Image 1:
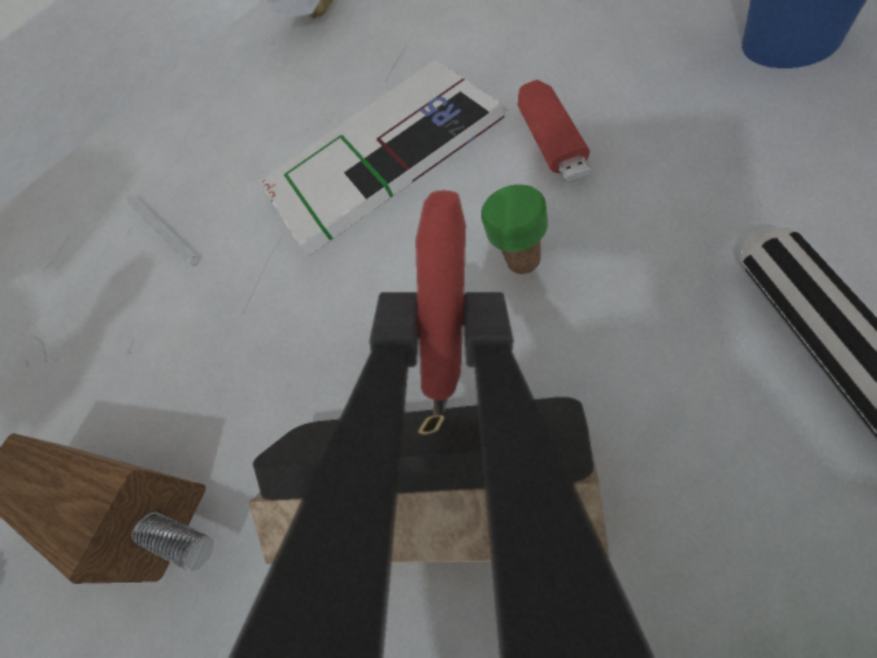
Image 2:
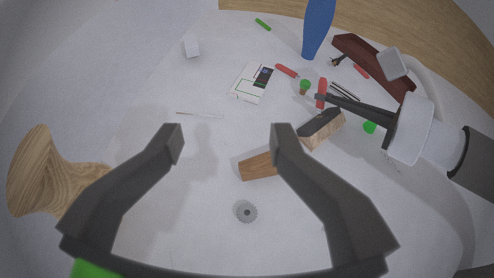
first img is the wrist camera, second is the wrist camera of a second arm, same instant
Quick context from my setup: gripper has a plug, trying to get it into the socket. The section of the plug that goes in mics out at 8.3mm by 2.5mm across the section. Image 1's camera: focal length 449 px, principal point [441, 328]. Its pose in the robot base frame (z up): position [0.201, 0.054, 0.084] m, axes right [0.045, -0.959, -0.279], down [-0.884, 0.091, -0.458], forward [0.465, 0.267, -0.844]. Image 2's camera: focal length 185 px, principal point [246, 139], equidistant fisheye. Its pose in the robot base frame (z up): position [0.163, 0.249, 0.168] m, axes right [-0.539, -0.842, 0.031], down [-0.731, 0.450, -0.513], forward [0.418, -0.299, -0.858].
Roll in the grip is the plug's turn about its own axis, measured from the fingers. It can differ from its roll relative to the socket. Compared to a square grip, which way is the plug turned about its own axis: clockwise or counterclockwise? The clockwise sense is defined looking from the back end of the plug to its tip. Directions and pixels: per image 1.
Clockwise
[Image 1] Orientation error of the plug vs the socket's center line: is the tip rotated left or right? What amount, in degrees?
7° left
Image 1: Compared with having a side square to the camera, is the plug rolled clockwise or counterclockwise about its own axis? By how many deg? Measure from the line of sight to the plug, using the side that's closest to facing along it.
14° clockwise
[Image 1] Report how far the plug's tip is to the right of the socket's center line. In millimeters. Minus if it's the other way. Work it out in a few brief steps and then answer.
Tip at [441, 403], socket at [431, 424]
Gap along the axis ≈ 4.3 mm
Pushed straight in, it lands at [444, 421]
Its miss has a component of 13.6 px right
Scale that way ≈ 4.36 px/mm
Offset = 13.6 / 4.36 = 3.1 mm
=> 3.1
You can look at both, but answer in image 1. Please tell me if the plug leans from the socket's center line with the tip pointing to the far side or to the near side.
Far side
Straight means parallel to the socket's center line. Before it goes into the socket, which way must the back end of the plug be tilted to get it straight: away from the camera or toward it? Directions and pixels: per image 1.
The back end must be tilted 28° away from the camera.
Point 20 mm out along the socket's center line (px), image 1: [414, 340]
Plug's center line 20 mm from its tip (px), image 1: [441, 333]
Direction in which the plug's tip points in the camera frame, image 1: [0.00, 0.80, 0.59]
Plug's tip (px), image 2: [318, 112]
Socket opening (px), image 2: [319, 116]
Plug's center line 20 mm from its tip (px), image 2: [320, 98]
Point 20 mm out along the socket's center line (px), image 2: [314, 102]
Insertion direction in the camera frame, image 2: [0.43, 0.87, 0.23]
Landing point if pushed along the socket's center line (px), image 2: [319, 115]
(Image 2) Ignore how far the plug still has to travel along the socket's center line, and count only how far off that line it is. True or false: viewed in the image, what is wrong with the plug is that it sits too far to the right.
True
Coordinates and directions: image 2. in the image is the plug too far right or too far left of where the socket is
too far right
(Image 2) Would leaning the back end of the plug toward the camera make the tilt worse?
Yes
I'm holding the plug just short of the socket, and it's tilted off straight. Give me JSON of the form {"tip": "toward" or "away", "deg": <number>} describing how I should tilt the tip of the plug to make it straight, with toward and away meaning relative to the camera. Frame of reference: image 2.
{"tip": "toward", "deg": 8}
